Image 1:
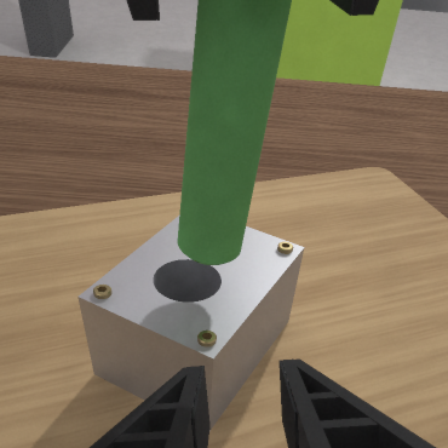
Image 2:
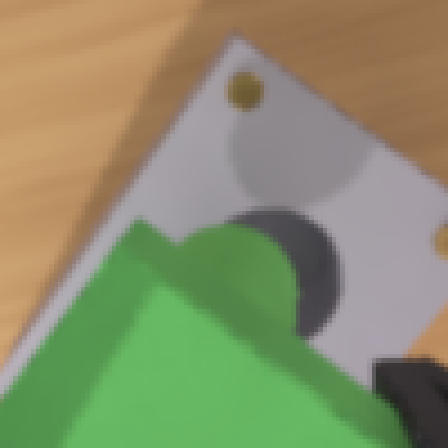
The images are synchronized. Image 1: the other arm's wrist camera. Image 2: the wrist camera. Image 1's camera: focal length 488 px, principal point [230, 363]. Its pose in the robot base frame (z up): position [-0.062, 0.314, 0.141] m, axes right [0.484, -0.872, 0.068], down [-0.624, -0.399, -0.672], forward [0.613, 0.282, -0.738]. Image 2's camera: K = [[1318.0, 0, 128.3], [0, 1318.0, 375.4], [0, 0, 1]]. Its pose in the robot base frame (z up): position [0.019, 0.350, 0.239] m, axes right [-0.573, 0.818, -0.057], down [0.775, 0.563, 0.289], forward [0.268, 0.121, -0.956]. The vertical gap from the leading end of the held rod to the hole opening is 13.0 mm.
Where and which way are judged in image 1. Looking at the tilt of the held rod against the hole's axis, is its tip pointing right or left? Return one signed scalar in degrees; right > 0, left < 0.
-5
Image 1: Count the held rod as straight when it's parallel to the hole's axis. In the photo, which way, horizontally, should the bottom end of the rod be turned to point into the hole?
Right
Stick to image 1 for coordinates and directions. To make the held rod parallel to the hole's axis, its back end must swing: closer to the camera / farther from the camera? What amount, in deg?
Farther, 1 degree
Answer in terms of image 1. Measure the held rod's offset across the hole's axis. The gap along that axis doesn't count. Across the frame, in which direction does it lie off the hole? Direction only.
right
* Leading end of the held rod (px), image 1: [208, 249]
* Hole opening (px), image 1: [187, 279]
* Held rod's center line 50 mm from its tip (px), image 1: [233, 77]
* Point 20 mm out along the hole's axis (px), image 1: [187, 227]
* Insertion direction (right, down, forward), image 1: [-0.07, 0.67, 0.74]
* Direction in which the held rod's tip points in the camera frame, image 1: [-0.15, 0.66, 0.74]
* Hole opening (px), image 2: [269, 280]
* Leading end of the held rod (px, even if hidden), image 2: [227, 290]
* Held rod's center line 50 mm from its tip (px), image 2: [196, 386]
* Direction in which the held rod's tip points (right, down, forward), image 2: [0.14, -0.27, 0.95]
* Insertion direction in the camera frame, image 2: [0.06, -0.29, 0.96]
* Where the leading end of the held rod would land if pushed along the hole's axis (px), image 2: [226, 271]
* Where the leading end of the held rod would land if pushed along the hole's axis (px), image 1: [207, 282]
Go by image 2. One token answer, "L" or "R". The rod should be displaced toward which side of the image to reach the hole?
R
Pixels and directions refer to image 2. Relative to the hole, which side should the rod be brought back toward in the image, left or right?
Right
